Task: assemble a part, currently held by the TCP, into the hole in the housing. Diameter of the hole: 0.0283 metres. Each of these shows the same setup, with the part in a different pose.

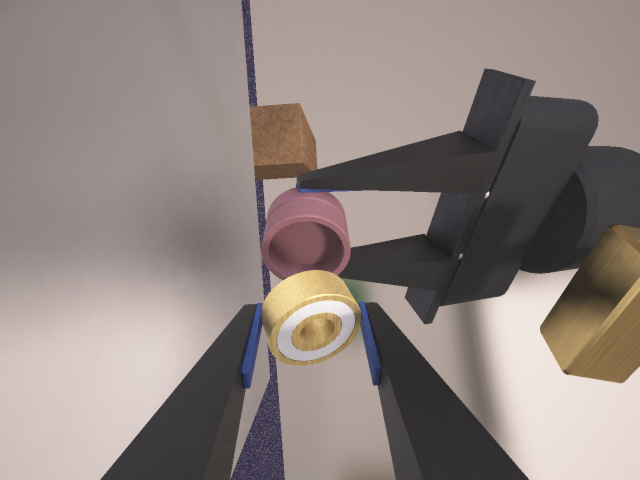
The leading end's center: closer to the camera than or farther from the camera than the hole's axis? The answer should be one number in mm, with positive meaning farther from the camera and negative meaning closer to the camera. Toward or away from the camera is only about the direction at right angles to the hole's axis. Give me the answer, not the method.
-3.1
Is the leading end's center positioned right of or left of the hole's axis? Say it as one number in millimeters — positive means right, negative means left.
-0.1
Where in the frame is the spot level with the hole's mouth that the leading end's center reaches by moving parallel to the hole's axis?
(306, 246)
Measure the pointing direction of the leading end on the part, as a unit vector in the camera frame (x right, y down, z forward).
[-0.33, -0.53, 0.78]

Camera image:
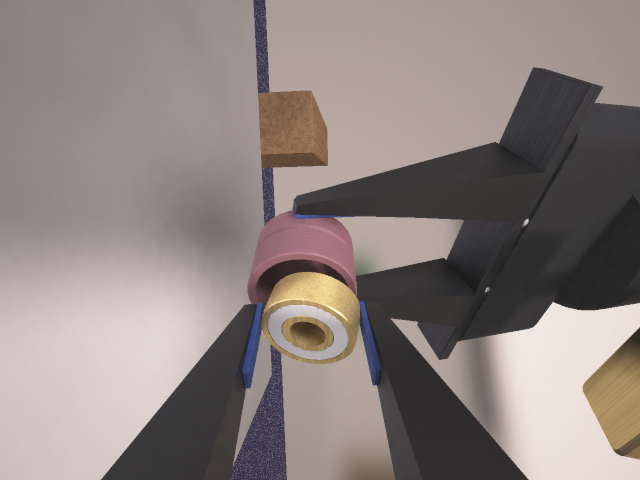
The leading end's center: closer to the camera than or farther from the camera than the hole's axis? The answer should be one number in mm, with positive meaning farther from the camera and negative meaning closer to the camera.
1.9
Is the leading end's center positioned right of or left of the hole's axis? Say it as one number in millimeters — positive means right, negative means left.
4.1
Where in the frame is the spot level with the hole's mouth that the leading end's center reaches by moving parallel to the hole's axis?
(315, 299)
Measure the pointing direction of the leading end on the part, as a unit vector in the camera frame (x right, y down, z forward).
[0.19, -0.59, 0.79]

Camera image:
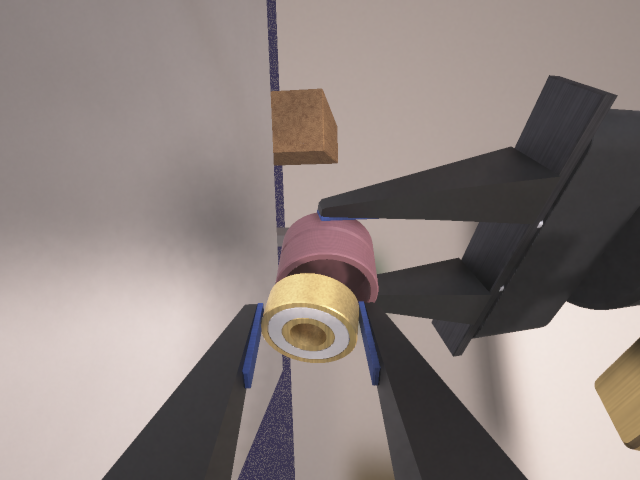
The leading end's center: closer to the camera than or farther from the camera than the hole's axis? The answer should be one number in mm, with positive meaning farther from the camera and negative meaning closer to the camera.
-2.3
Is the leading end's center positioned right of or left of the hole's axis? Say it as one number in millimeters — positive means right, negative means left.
-3.9
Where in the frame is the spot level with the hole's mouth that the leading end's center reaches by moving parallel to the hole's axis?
(314, 287)
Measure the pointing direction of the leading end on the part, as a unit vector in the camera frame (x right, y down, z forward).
[0.13, -0.62, 0.77]

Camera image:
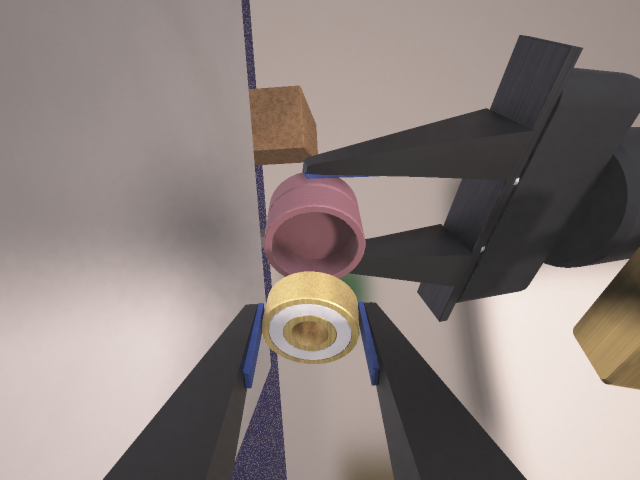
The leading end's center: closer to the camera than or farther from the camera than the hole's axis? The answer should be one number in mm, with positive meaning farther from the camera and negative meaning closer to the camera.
7.9
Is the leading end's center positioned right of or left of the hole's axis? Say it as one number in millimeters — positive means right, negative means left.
-1.1
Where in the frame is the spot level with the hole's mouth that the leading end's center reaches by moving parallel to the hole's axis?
(311, 266)
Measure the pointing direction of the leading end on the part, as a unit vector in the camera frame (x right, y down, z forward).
[0.05, -0.57, 0.82]

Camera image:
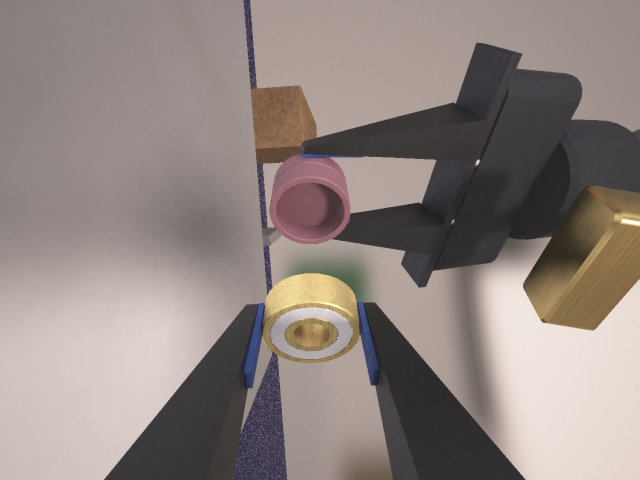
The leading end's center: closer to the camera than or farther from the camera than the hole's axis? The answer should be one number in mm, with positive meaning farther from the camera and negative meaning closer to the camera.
0.1
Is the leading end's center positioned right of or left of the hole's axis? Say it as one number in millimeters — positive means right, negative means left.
0.0
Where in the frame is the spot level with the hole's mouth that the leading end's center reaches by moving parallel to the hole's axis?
(310, 213)
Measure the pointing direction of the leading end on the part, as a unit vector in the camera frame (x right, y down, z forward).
[-0.03, -0.62, 0.79]

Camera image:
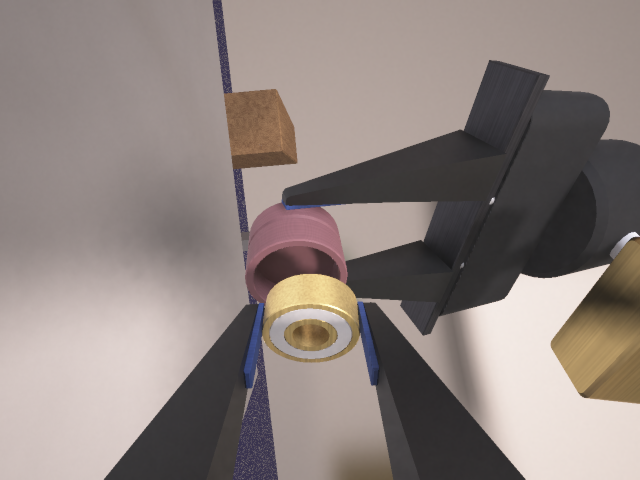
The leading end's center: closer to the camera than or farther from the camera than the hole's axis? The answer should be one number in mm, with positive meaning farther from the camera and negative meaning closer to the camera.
0.0
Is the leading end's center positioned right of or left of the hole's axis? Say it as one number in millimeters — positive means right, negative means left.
4.0
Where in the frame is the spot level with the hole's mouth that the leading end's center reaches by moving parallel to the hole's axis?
(309, 279)
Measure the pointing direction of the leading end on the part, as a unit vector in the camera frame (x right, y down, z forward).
[0.00, -0.63, 0.78]
